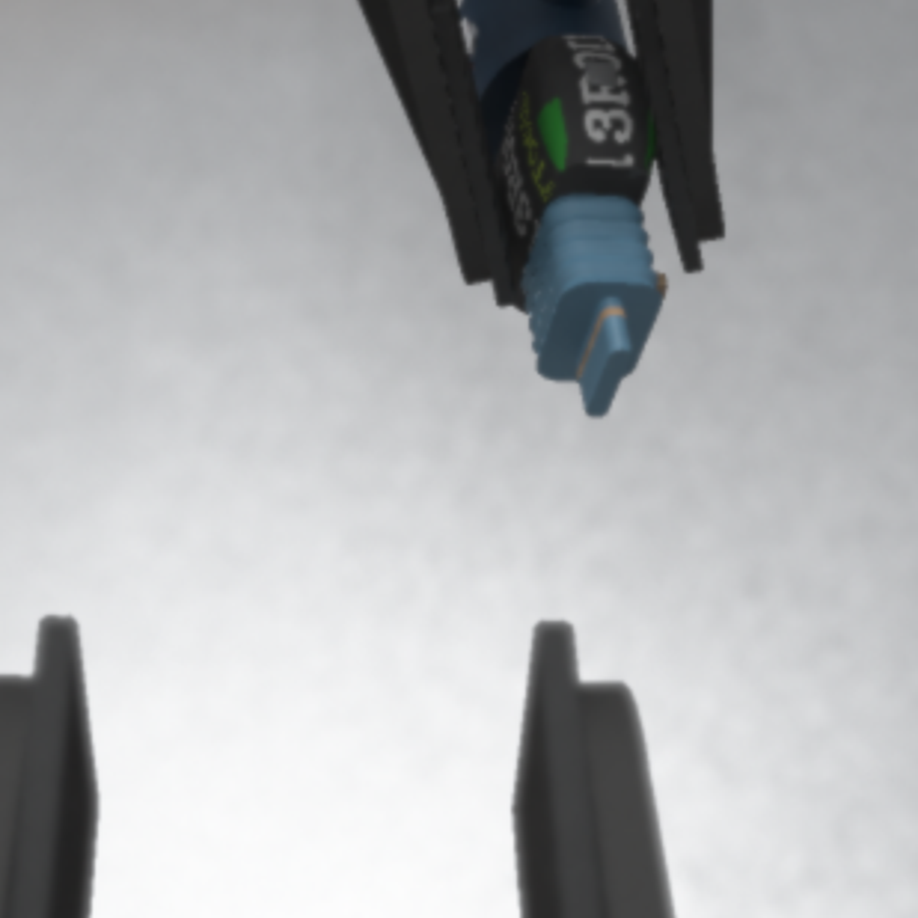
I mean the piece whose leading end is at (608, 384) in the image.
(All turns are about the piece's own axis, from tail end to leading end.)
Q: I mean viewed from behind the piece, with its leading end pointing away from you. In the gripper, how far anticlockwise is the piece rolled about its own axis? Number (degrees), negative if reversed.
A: 21

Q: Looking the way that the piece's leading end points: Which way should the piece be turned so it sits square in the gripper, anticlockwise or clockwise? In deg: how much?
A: 21° clockwise

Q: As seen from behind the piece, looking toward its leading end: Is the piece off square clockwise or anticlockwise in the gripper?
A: anticlockwise
